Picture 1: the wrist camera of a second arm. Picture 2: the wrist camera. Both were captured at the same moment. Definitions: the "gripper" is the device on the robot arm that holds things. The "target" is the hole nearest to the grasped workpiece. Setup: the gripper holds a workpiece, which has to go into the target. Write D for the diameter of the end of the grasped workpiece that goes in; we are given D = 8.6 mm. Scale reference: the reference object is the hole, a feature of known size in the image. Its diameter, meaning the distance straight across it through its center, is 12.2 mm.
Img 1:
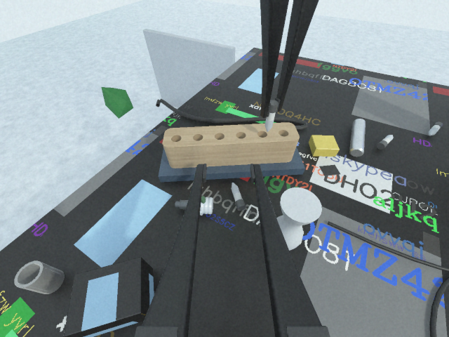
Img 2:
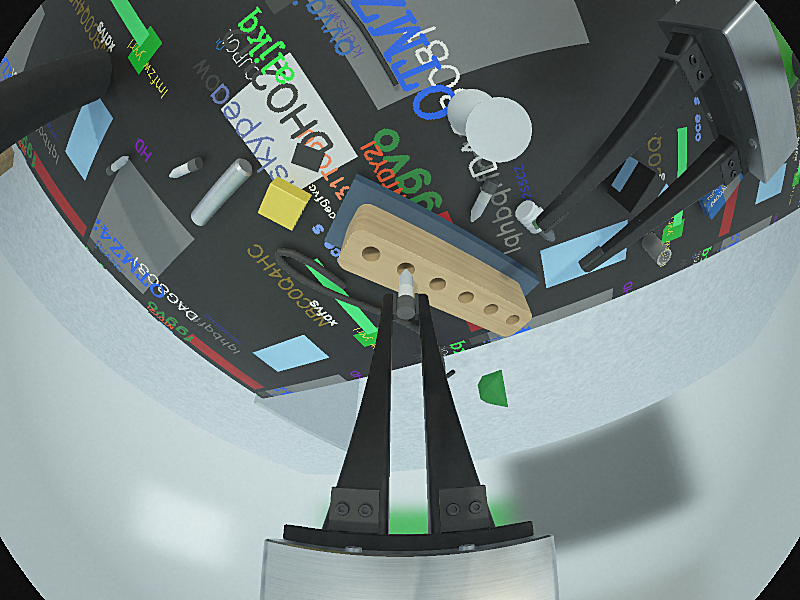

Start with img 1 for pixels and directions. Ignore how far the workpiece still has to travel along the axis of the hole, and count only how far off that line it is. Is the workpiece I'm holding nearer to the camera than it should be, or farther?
It's nearer than it should be.

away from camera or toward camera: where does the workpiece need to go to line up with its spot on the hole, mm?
away from camera, 5 mm

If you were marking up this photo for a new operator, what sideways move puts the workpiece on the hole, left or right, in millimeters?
Left, 5 mm

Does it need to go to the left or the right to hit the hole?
left

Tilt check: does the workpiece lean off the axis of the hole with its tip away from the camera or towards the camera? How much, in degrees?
towards, 0.6°

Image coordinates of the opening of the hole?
[262, 134]

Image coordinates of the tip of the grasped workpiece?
[267, 131]

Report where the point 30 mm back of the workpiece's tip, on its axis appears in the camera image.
[272, 108]

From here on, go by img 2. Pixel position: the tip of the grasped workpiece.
[406, 270]

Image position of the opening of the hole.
[405, 269]

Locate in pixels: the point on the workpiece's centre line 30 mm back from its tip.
[405, 303]

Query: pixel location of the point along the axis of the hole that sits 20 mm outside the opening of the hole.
[406, 289]

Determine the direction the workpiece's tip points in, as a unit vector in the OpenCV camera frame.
[0.02, -0.70, 0.71]

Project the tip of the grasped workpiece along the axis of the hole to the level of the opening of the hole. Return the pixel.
[405, 260]

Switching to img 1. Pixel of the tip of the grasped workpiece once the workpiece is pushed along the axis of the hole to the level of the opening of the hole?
[266, 137]

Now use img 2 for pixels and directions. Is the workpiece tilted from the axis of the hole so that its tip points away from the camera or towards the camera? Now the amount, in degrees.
away, 0.1°
